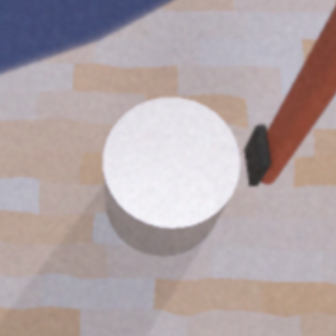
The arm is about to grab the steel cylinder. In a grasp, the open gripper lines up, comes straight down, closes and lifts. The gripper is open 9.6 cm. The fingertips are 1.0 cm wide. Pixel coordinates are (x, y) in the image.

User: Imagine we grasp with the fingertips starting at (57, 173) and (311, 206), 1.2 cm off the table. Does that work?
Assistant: Yes.
